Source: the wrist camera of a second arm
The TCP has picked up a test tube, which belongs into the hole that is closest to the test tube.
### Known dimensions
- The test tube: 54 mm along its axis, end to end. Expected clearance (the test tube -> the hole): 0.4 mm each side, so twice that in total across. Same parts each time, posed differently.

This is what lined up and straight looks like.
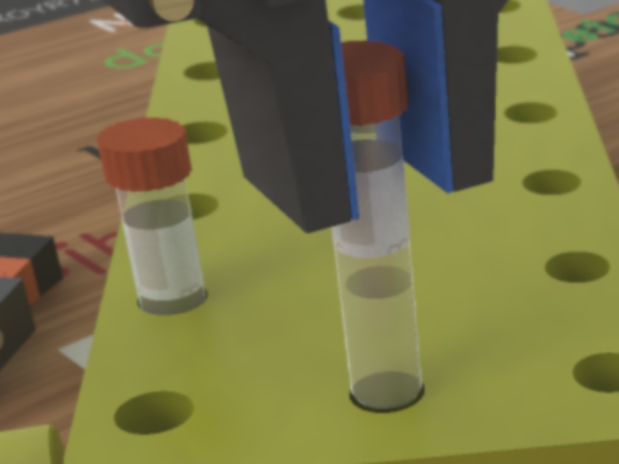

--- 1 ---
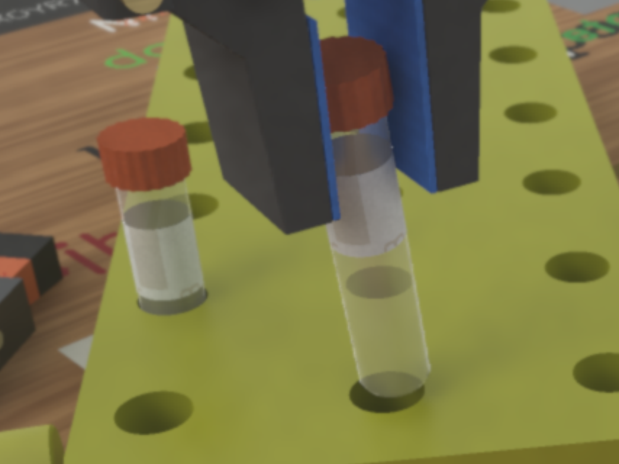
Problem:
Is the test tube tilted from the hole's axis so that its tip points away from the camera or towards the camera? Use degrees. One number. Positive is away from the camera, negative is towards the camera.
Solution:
6.2
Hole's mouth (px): [387, 391]

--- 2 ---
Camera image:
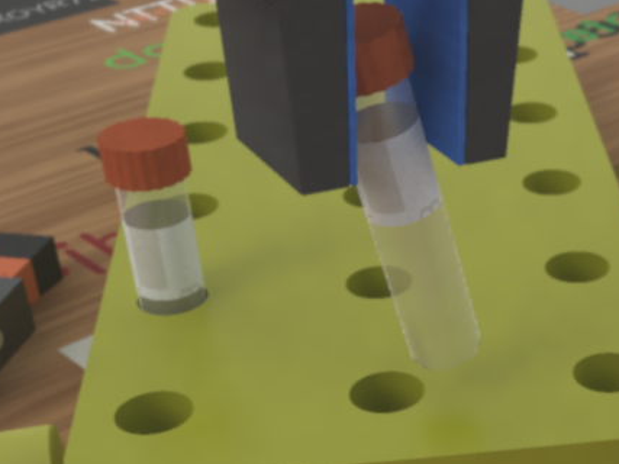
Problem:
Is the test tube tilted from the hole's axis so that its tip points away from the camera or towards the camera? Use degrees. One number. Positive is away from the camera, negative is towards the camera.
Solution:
4.1
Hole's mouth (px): [387, 391]

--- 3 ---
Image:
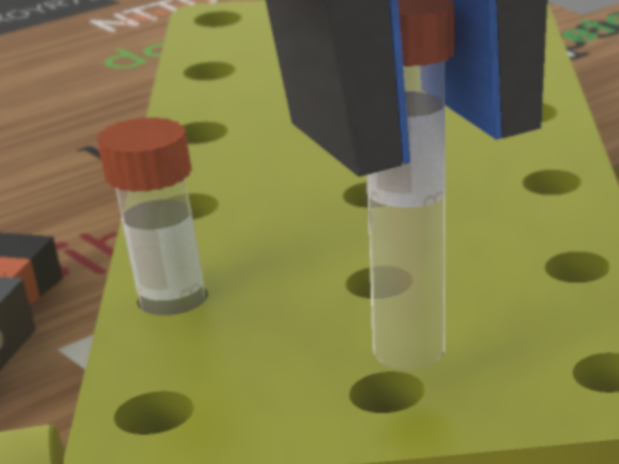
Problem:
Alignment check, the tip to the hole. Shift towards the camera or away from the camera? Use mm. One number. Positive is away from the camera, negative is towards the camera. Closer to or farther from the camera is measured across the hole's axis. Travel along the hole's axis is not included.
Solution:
0.8
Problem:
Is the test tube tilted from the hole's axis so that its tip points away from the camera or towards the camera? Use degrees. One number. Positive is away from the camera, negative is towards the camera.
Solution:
-3.6
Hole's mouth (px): [387, 391]

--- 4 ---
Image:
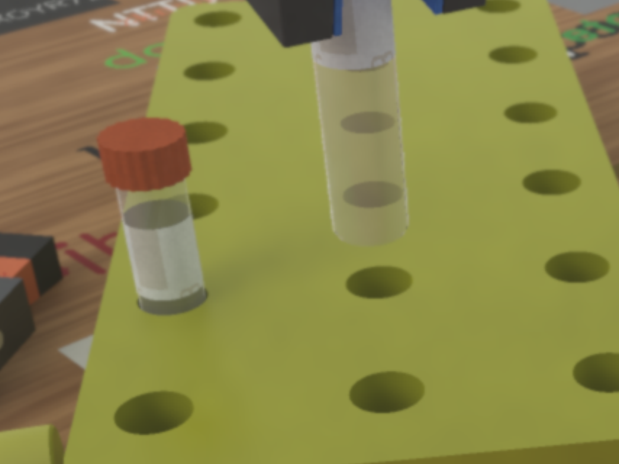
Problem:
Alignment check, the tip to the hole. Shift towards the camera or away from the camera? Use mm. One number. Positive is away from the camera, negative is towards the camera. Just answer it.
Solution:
0.2
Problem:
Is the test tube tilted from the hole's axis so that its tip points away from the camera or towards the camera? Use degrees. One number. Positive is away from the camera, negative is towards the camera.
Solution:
0.0
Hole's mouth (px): [387, 391]

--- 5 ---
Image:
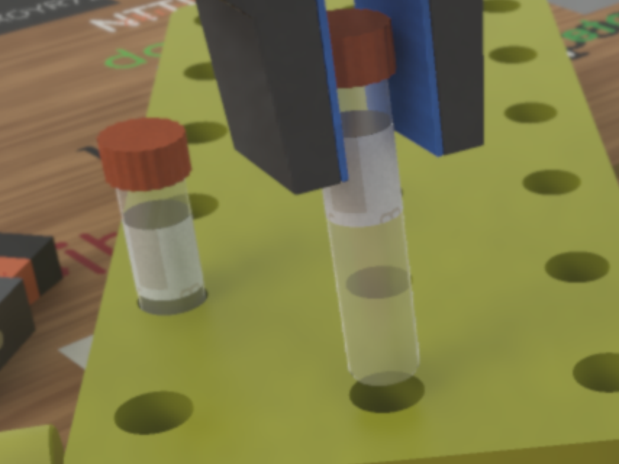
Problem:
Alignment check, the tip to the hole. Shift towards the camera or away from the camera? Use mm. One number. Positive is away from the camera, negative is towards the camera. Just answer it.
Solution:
0.0
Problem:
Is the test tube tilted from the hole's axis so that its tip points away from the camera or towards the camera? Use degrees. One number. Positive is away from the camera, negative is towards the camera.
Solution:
-3.2
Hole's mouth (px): [387, 391]

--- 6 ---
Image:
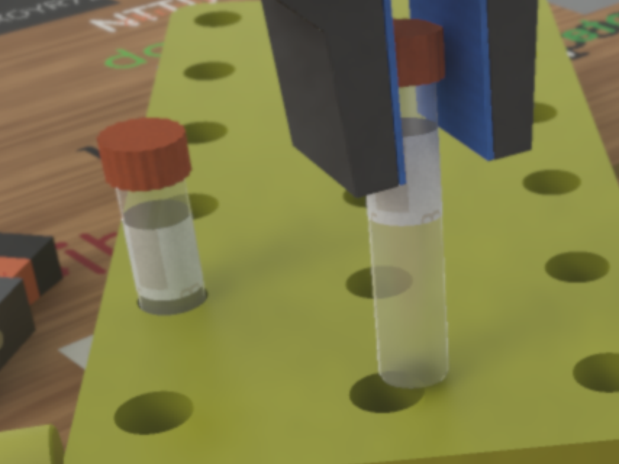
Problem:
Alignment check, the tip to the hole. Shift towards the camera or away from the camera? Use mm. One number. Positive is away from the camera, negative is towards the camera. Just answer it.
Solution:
-2.7
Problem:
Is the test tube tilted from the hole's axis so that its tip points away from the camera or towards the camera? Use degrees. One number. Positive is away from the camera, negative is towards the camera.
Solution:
-8.3
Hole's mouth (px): [387, 391]

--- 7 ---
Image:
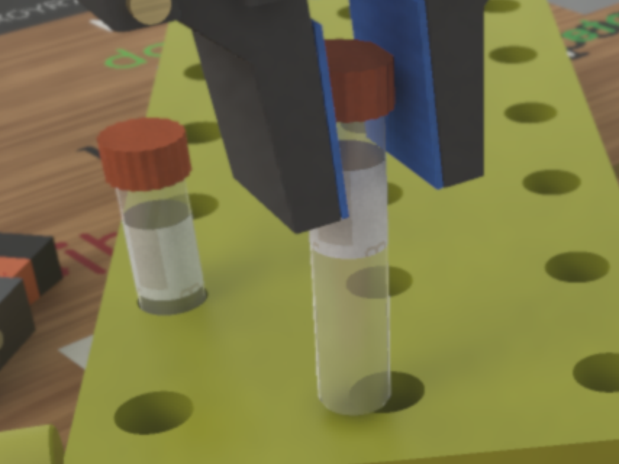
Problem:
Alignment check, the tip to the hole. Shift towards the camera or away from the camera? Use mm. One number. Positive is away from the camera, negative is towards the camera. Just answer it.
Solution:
2.8
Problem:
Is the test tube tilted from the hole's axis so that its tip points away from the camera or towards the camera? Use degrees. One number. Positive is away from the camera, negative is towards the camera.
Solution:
-1.3
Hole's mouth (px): [387, 391]
